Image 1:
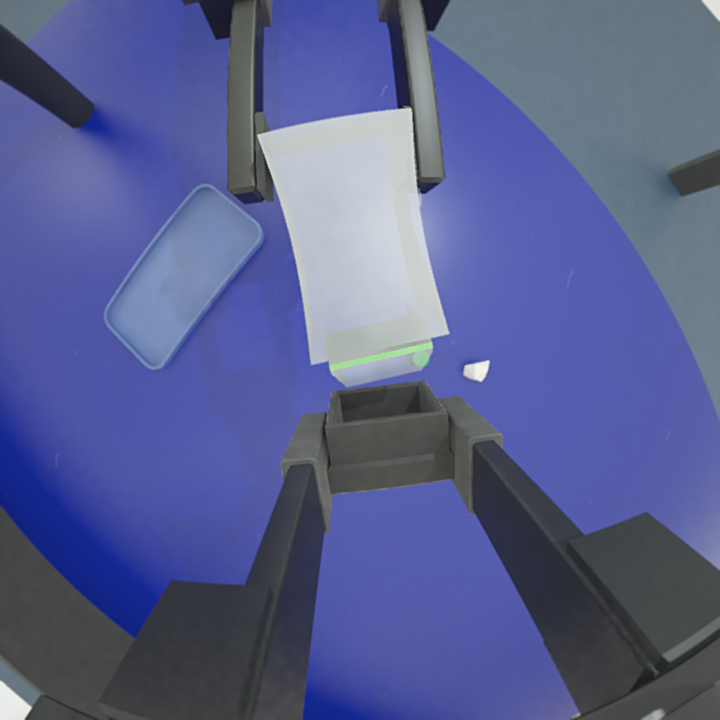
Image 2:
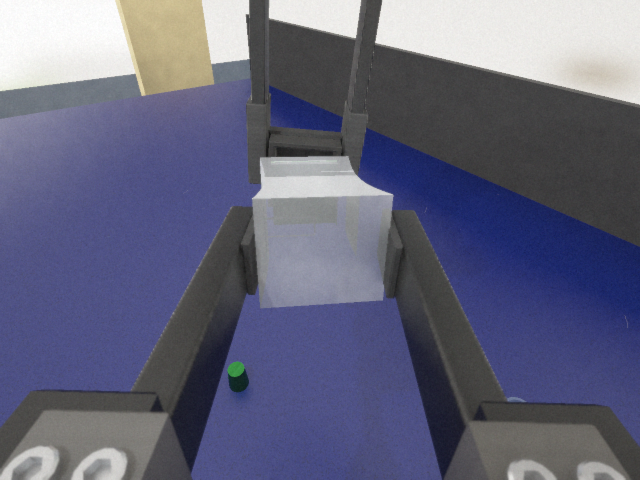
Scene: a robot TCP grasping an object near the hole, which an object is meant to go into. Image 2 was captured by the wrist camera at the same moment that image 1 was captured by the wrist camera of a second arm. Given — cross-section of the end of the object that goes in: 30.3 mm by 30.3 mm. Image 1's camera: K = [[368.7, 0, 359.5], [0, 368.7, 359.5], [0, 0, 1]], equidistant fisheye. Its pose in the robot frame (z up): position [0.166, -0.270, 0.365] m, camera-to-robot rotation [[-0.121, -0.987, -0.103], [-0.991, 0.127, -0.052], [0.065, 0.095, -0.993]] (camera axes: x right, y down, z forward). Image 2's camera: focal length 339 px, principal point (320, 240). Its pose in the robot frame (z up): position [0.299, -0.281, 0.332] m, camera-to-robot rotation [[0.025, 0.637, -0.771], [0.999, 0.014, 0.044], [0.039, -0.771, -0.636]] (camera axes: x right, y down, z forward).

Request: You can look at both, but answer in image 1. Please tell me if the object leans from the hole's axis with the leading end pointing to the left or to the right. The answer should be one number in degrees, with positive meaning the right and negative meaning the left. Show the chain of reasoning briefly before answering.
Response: Leading end at (378, 364)
50 mm back along its center line: (348, 213)
If it were straight, that would be at (361, 213)
The difference has a component of 12.4 px to the left
At about 3.22 px/mm, that's 12.4 / 3.22 = 3.9 mm
Its rear end leans asin(3.9 / 50) = 4° that way, so its leading end points to the right
So: 4
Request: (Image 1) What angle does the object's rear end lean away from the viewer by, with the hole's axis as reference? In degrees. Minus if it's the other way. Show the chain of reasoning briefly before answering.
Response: If it were straight, the object would be seen about 77° from end-on
It's seen about 67° from end-on
Its rear end leans 77 - 67 = 10° toward the viewer, so its leading end points away from the viewer
So: -10
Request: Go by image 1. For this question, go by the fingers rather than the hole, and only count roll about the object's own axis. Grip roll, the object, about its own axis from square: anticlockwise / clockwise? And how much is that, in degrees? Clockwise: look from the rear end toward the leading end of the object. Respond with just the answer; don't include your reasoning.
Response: 1 deg anticlockwise
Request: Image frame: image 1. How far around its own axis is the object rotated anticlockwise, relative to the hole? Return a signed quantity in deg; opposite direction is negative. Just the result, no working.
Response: 4
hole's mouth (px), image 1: (382, 400)
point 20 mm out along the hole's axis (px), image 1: (376, 343)
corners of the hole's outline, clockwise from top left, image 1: (338, 392), (418, 382), (435, 410), (335, 422)
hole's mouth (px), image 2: (303, 178)
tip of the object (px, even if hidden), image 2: (302, 188)
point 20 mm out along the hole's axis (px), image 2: (302, 194)
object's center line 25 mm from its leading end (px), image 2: (307, 203)
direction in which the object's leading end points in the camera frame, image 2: [-0.13, -0.40, 0.91]
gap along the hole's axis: 12.8 mm
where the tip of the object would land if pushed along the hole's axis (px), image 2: (303, 178)
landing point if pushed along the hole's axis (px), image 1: (382, 400)
